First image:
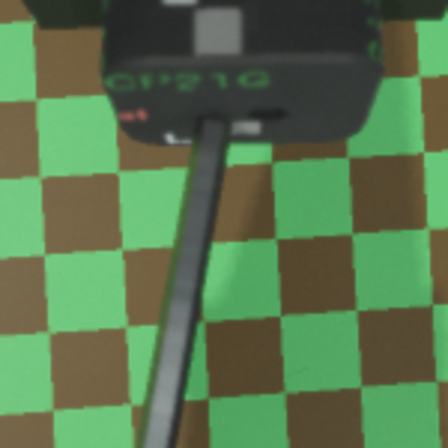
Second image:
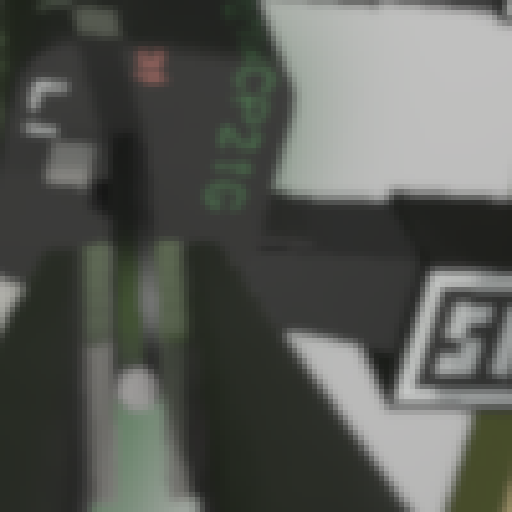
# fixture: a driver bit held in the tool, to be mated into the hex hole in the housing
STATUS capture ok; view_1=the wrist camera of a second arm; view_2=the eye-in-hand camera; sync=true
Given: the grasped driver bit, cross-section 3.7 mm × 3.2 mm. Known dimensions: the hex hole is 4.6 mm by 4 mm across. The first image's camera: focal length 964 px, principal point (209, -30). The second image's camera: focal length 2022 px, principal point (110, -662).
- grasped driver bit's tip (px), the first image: (215, 120)
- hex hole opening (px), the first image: (267, 114)
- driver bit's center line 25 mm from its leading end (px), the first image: (166, 389)
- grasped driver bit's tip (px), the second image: (127, 150)
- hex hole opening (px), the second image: (111, 196)
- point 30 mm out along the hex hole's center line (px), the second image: (166, 452)
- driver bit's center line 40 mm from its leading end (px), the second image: (137, 386)
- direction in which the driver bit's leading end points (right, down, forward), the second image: [-0.01, -0.01, 1.00]
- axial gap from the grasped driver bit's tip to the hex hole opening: 0.06 cm
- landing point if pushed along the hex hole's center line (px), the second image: (126, 146)
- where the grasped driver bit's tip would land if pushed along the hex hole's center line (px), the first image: (215, 114)
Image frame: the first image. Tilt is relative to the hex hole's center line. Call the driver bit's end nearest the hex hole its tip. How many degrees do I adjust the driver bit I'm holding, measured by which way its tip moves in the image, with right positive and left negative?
-11°
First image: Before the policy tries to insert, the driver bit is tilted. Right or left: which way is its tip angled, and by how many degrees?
Right, 11 degrees
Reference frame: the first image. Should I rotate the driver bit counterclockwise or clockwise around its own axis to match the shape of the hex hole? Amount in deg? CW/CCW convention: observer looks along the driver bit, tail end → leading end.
Unclear from this view: probably between 13 degrees clockwise and 17 degrees counterclockwise. I'd look again from closer, or from another side.
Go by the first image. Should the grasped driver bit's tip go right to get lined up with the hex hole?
yes
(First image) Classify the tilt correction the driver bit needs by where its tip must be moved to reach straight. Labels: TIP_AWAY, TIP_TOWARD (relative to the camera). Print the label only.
TIP_AWAY
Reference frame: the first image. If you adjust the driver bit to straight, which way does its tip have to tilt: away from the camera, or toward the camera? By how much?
Away from the camera, 10 degrees
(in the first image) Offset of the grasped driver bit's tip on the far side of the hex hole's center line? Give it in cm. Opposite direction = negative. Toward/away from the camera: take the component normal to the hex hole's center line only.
-0.03
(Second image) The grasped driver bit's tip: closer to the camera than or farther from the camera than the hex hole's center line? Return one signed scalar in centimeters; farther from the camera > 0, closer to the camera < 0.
-0.46
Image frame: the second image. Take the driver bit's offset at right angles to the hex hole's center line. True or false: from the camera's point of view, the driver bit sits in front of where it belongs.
True
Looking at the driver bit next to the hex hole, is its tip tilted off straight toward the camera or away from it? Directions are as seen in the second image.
Its tip is tilted off away from the camera.
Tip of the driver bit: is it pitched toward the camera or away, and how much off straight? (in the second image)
Away, 15°
